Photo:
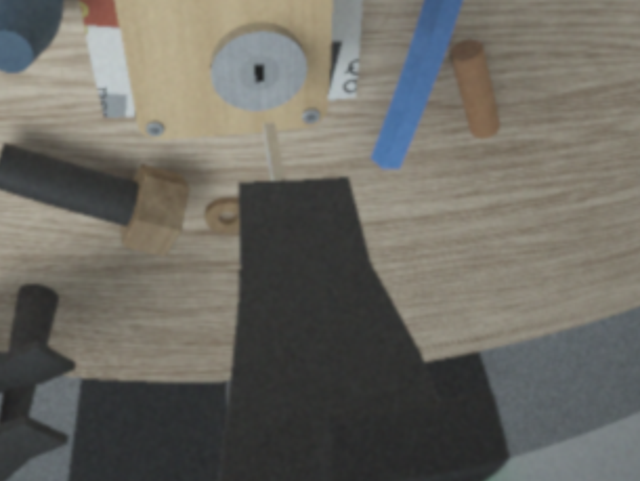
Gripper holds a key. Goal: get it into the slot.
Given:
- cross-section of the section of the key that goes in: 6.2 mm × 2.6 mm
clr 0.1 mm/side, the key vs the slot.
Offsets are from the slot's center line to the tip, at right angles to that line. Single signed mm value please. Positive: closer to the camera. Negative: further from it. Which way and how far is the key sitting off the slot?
-2.2
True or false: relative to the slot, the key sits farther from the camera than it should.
True
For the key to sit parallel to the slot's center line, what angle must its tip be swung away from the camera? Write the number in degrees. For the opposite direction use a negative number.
-3.2
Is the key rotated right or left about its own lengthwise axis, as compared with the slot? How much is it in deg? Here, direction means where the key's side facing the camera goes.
Can't tell exactly from this view: somewhere between 11.0 degrees left and 18.0 degrees right. A closer look or another angle would help.
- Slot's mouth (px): [259, 73]
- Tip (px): [268, 125]
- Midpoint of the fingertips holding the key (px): [289, 233]
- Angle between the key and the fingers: 3.9 degrees
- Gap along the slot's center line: 20.4 mm
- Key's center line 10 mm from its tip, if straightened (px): [272, 151]
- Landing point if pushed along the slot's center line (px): [260, 79]
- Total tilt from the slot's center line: 3.2 degrees
